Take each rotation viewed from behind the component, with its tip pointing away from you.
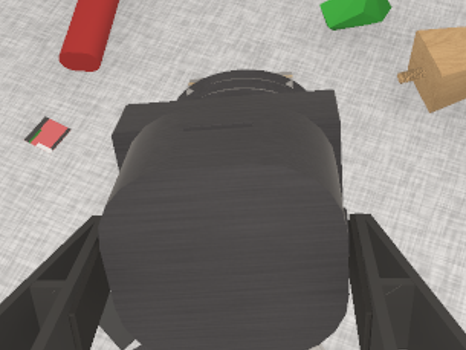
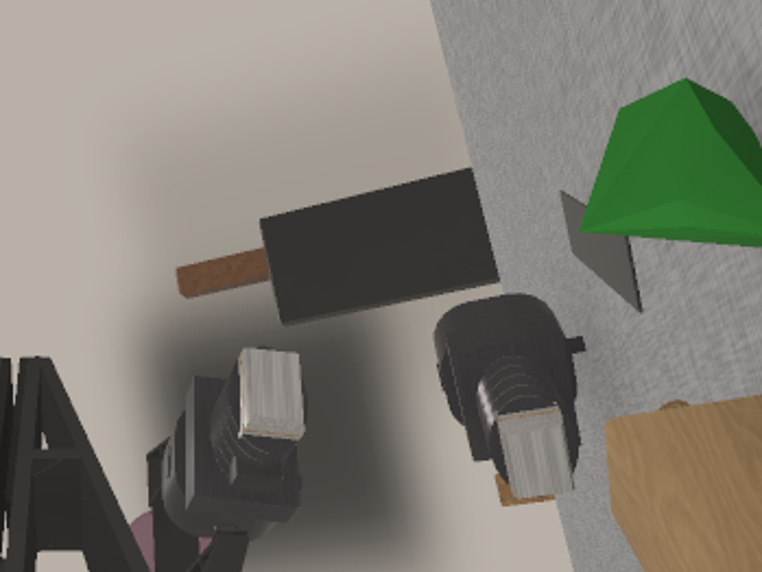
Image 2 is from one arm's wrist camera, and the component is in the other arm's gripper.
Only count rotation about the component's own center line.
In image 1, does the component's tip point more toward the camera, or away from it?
Away
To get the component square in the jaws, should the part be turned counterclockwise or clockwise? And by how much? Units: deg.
Clockwise, 4°
